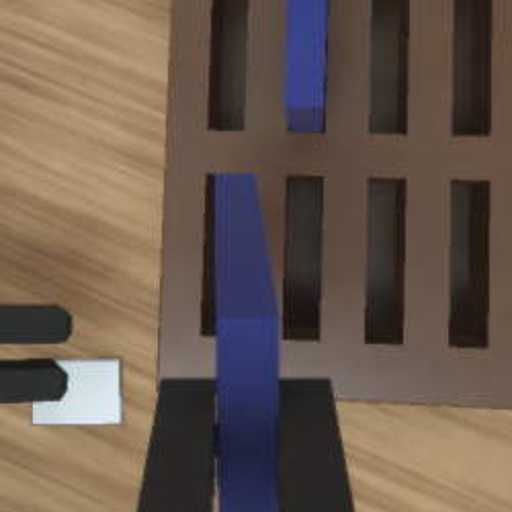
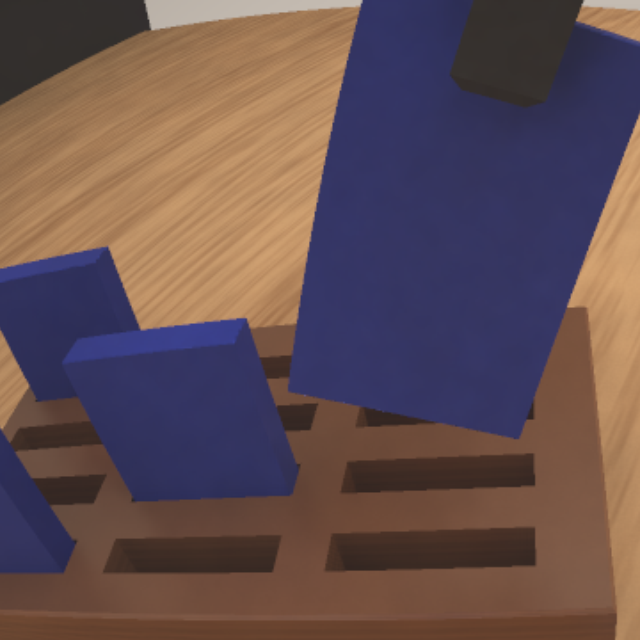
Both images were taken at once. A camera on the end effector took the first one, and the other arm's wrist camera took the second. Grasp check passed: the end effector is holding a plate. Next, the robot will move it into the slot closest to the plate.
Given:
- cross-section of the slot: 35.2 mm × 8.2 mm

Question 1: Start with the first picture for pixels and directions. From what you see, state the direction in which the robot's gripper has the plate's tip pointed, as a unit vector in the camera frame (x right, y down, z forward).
[-0.04, -0.27, 0.96]
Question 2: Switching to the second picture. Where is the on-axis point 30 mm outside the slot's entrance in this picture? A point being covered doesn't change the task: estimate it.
[398, 413]
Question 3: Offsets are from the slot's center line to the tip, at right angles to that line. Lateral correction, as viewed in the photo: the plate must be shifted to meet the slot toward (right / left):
Left
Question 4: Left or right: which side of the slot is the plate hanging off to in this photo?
right
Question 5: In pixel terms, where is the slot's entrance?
[429, 549]
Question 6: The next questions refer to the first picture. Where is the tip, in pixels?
[235, 262]
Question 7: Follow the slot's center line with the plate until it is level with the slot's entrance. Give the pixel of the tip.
[247, 255]
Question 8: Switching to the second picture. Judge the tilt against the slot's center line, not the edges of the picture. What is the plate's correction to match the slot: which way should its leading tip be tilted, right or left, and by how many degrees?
Right, 21 degrees
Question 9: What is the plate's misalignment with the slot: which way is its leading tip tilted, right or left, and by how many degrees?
Left, 21 degrees
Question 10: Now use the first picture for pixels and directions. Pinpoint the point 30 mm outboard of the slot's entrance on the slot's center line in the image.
[202, 261]
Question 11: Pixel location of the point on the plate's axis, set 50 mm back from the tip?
[245, 419]
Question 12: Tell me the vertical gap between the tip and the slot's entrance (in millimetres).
27.1 mm
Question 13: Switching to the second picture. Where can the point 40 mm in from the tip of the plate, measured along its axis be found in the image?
[476, 138]
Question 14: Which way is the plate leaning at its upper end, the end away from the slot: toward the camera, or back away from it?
Back away from it
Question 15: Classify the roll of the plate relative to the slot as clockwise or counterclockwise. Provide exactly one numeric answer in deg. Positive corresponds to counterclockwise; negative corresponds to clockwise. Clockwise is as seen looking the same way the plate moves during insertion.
1
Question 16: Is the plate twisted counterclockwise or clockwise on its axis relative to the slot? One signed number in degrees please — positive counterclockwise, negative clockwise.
1
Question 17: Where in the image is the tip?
[405, 402]
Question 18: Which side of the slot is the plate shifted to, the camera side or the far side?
The far side, 5.4 mm.
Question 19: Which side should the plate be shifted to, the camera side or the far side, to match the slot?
The camera side, 5.4 mm.
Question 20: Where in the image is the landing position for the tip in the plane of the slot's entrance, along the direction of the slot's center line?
[432, 523]
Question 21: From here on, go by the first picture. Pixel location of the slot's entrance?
[221, 254]
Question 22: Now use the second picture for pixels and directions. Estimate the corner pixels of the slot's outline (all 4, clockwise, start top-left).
[331, 533], [535, 526], [535, 565], [324, 571]
